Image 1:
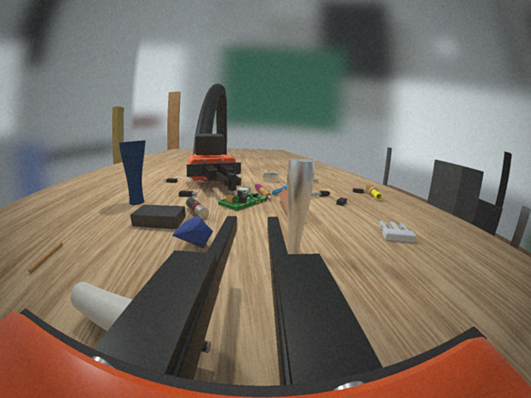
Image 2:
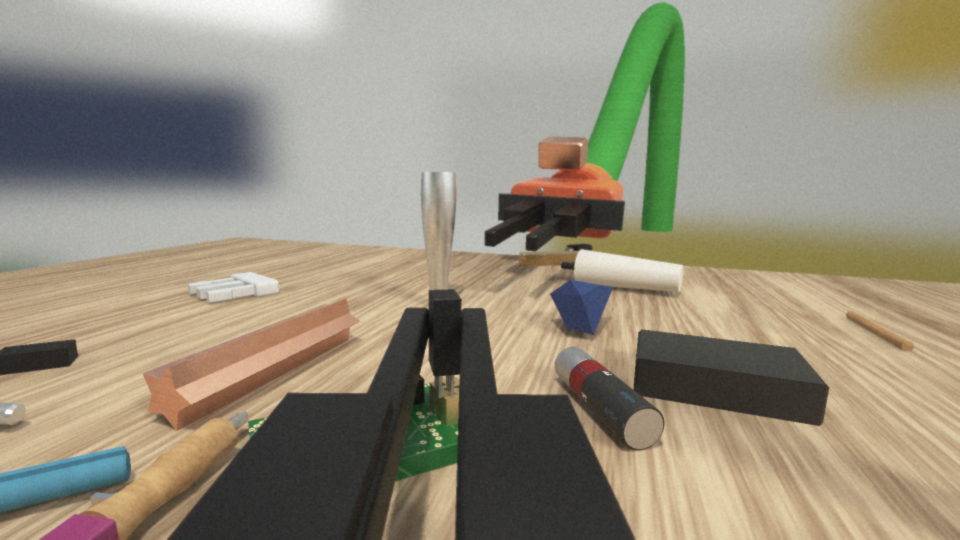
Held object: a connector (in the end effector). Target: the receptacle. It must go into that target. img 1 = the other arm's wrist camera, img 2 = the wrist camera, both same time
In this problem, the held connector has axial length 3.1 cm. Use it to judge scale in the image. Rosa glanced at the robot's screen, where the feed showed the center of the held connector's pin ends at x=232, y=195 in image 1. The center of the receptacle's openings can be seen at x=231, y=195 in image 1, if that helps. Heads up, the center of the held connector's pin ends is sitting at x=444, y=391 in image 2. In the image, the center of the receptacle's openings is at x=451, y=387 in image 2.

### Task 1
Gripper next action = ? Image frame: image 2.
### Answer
Turn the connector 15.3° anticlockwise, as seen from its top. Move the connector 2 mm to the right and 3 mm further from the camera. Then guide it straight in.
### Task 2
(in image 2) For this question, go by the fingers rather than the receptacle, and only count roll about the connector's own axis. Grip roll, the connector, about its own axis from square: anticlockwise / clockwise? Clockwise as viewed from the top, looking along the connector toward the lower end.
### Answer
anticlockwise
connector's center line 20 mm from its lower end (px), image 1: x=232, y=181
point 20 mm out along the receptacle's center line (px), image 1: x=231, y=181
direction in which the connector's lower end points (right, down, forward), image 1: [-0.05, 0.96, 0.29]
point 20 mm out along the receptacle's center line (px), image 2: x=452, y=326
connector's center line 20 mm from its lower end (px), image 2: x=444, y=328
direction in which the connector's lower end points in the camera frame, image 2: [-0.02, 0.98, 0.20]
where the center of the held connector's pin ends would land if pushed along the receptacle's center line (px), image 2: x=444, y=391
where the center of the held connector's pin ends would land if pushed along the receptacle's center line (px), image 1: x=232, y=195
